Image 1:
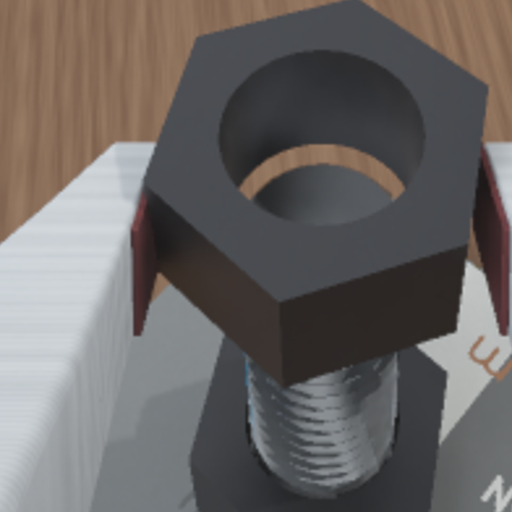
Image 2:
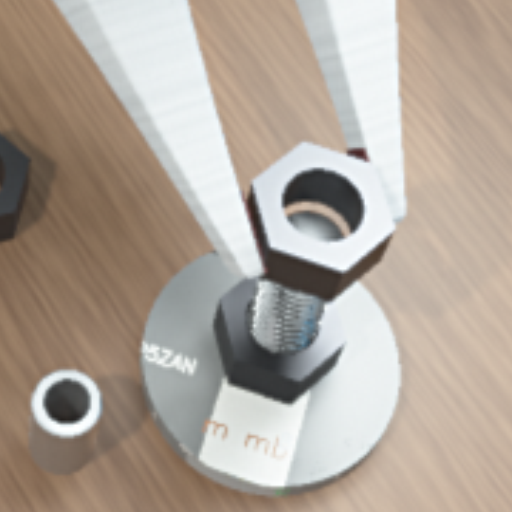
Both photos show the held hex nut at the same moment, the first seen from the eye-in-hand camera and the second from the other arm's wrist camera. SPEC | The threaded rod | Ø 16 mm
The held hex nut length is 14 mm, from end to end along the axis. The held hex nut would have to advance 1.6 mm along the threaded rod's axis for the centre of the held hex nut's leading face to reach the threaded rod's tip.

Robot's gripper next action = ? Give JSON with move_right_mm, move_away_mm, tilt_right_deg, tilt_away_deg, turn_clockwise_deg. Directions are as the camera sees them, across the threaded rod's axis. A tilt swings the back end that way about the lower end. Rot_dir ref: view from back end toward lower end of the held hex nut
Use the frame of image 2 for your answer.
{"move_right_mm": 0.0, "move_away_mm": 0.0, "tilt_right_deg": 0, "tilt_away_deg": 0, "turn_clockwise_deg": 0}
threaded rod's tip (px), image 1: (322, 234)
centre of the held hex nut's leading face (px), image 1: (322, 224)
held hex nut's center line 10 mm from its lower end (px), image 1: (322, 158)
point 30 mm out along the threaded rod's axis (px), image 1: (322, 9)
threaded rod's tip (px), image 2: (310, 242)
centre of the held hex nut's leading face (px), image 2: (311, 238)
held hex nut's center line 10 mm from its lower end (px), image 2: (320, 213)
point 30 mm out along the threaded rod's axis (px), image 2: (336, 165)
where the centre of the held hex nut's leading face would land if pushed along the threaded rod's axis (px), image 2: (310, 242)
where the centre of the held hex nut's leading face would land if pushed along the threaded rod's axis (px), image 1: (322, 234)
